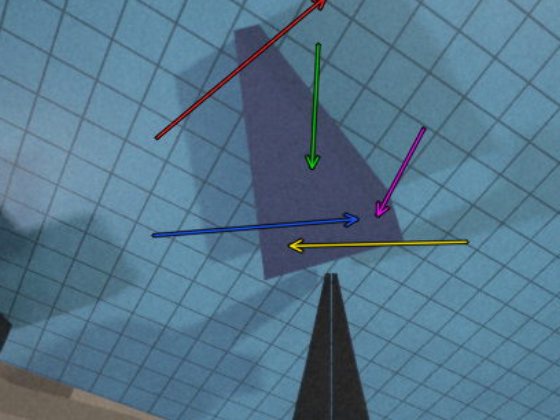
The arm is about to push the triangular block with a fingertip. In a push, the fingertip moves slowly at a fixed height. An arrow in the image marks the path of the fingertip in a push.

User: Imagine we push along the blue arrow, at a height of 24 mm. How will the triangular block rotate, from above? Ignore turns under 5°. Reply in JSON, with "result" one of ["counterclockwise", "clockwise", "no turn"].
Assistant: {"result": "counterclockwise"}

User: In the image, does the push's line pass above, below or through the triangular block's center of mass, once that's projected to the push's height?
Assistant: Below it

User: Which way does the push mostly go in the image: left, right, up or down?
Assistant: right

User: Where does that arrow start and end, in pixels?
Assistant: From (153, 235) to (356, 219)
